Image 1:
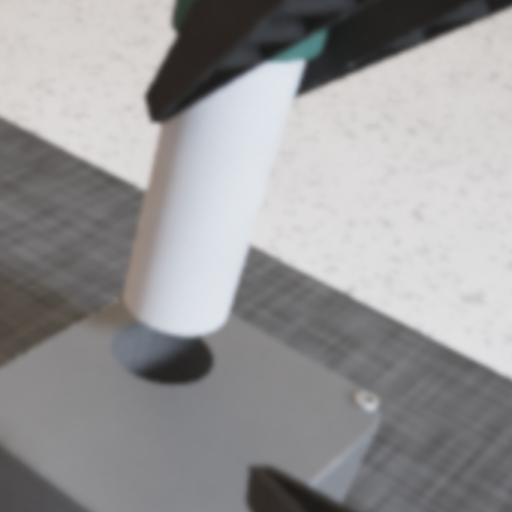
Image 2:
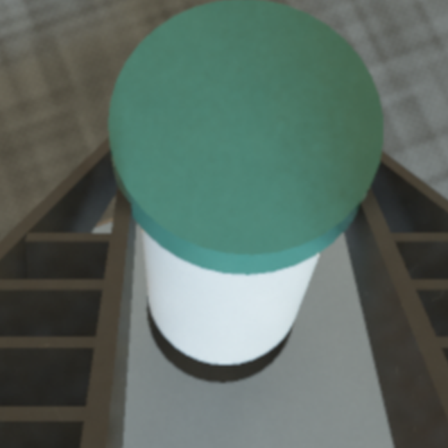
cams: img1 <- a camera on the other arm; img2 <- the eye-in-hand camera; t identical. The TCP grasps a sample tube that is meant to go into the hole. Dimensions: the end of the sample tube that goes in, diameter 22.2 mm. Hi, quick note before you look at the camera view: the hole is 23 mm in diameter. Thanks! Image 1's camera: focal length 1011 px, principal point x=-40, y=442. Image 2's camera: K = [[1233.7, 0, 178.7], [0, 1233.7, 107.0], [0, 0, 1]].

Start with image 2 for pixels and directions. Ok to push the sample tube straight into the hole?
Yes. It's lined up and straight, so push it straight in.
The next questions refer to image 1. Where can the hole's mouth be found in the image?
x=162, y=351
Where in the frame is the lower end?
x=174, y=306
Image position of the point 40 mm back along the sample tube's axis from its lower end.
x=219, y=130
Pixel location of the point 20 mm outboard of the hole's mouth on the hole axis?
x=181, y=276
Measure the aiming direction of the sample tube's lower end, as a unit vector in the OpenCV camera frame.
[-0.07, 0.73, 0.68]
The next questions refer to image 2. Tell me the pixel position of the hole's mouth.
x=220, y=308
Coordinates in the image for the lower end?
x=223, y=288
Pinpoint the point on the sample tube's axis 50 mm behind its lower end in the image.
x=238, y=175
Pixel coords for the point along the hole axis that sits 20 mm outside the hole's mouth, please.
x=225, y=275
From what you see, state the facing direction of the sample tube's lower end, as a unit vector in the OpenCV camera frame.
[0.00, 0.38, 0.92]
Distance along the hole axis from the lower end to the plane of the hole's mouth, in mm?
12.3 mm
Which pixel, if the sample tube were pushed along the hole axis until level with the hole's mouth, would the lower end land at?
x=221, y=308
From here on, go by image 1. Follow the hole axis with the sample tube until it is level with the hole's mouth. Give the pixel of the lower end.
x=162, y=351
